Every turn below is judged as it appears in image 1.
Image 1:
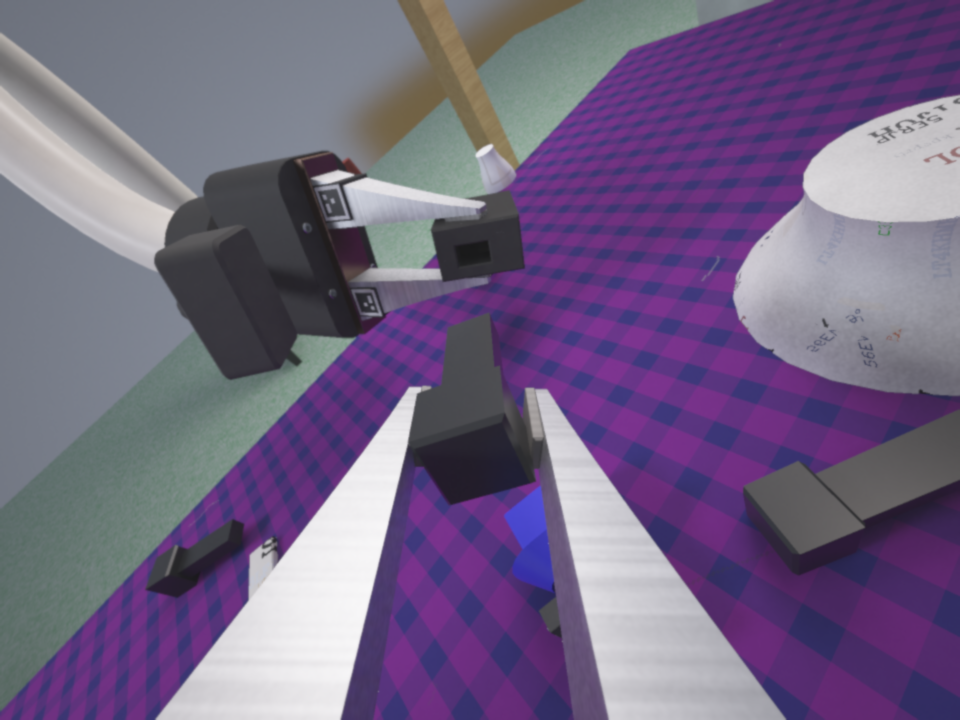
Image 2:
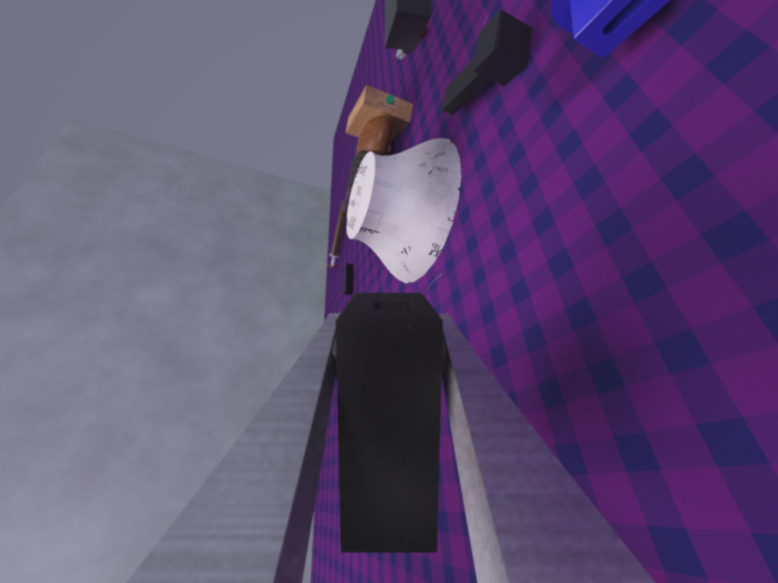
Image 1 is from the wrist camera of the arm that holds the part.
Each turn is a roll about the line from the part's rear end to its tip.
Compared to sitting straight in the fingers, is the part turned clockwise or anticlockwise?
Anticlockwise
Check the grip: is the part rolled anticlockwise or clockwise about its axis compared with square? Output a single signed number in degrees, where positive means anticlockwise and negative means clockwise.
+22
